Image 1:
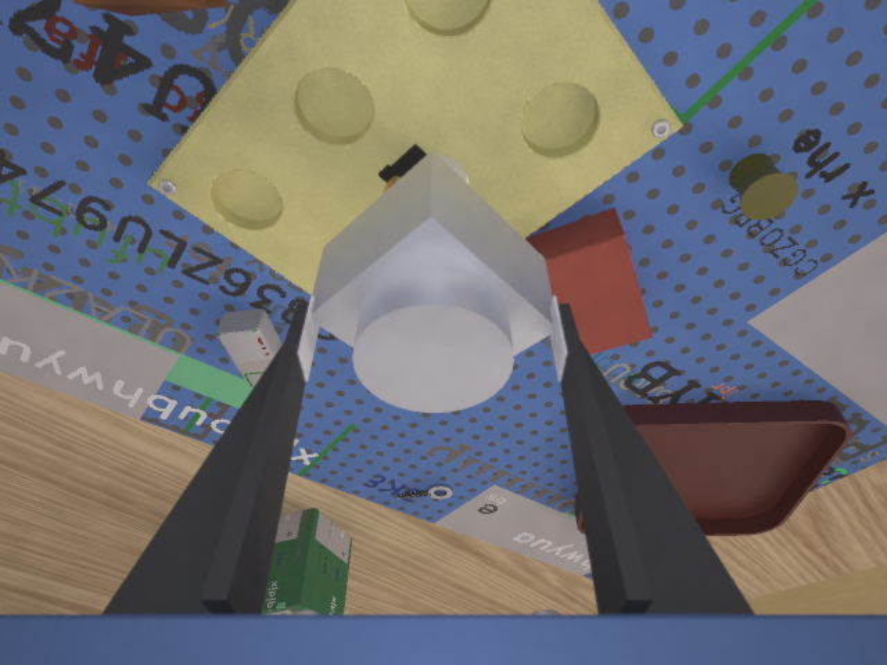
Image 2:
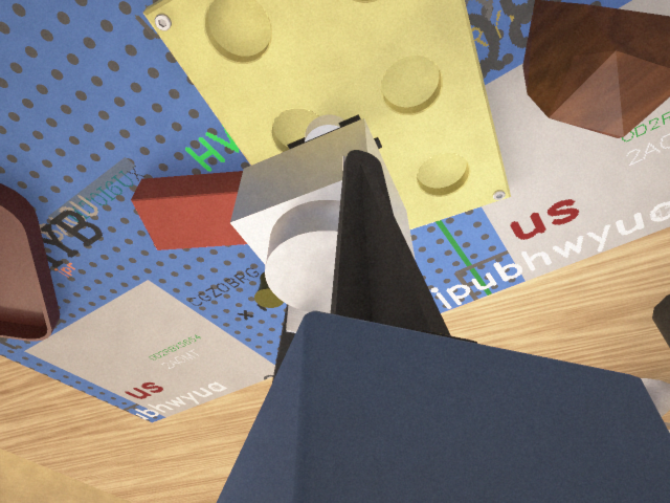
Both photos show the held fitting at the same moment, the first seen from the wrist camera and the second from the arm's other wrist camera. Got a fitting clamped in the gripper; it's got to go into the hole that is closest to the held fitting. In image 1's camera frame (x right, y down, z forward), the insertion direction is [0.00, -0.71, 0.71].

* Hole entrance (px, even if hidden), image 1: (447, 212)
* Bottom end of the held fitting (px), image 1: (436, 181)
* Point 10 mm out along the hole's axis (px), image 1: (448, 228)
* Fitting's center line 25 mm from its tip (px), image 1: (435, 224)
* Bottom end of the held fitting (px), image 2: (329, 135)
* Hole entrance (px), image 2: (299, 134)
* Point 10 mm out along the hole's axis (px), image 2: (298, 147)
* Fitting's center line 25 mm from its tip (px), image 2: (328, 168)
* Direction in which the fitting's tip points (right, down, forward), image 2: [0.00, -0.71, 0.71]
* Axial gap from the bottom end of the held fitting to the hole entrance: 0.7 mm
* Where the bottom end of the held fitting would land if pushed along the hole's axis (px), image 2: (329, 135)
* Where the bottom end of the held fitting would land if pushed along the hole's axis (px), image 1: (436, 180)
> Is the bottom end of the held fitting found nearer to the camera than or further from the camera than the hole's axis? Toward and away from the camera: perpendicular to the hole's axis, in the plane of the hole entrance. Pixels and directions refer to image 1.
Nearer
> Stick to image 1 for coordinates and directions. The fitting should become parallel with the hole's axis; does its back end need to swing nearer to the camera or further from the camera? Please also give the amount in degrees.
0°
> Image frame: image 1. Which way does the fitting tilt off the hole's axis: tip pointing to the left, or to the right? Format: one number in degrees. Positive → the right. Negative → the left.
0
